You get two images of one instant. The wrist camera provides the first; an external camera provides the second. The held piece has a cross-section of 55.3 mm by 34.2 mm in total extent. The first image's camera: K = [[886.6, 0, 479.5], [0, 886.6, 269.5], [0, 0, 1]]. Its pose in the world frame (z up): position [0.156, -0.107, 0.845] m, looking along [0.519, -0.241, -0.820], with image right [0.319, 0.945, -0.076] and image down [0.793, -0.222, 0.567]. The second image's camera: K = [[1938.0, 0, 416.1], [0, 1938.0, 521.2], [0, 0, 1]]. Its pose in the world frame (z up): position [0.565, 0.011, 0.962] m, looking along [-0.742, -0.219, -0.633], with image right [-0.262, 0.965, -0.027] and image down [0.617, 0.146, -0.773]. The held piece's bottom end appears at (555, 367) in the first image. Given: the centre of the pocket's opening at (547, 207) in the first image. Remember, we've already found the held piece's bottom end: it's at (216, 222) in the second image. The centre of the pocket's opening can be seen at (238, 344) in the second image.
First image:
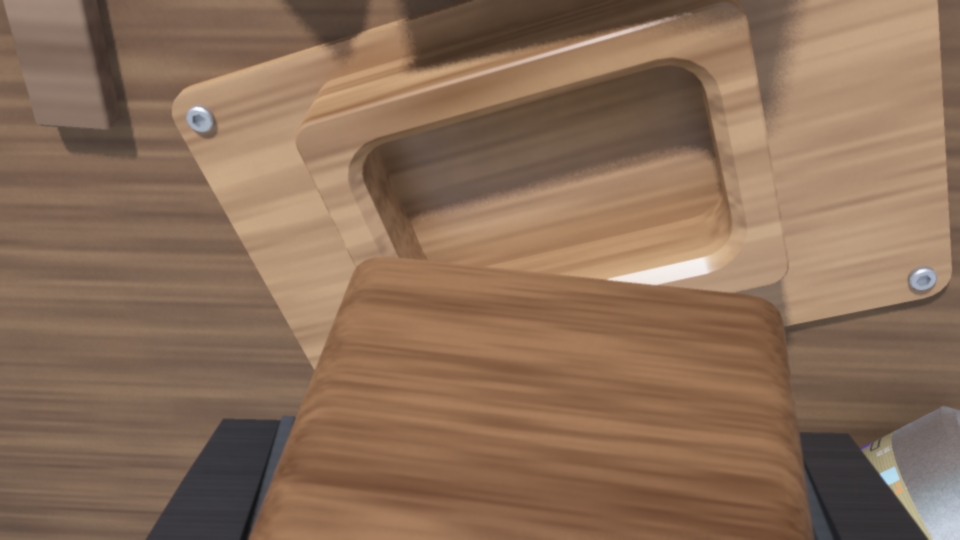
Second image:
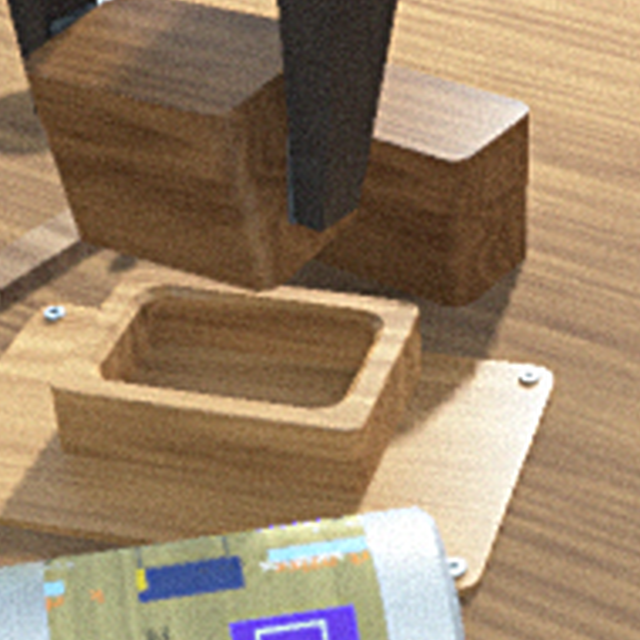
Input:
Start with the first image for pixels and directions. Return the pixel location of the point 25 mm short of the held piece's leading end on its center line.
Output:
(536, 525)
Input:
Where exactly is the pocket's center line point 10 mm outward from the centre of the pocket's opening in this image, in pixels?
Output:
(546, 240)
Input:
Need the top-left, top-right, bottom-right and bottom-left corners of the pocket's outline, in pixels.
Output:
(347, 158), (700, 60), (740, 256), (425, 326)
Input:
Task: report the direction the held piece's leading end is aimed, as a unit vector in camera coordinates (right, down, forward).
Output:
[0.15, -0.66, 0.74]
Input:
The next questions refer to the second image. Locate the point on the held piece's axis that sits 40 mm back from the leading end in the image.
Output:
(170, 54)
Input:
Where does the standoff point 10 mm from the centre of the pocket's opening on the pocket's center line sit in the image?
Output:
(234, 306)
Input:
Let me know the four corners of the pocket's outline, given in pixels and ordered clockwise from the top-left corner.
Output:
(148, 286), (382, 316), (336, 407), (88, 372)
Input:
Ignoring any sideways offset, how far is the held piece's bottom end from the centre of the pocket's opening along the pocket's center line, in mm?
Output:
34.4 mm
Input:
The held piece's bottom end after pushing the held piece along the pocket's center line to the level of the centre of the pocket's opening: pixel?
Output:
(230, 356)
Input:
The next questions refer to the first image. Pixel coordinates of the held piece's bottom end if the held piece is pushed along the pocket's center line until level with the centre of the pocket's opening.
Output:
(556, 233)
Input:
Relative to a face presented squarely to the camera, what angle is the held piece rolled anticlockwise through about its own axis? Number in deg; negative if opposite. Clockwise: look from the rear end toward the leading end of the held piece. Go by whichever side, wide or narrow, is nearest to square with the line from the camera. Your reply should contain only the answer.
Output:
+1
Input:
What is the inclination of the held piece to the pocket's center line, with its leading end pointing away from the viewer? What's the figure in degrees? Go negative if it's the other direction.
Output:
-7
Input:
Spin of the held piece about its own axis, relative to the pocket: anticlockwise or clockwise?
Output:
Clockwise
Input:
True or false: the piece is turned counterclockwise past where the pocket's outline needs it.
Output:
False
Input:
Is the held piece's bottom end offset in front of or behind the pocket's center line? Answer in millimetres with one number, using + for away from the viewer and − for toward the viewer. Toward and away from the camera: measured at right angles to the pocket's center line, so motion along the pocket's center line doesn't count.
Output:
+5.0
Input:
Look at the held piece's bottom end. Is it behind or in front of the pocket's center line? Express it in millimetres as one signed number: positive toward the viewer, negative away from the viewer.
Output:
-5.0
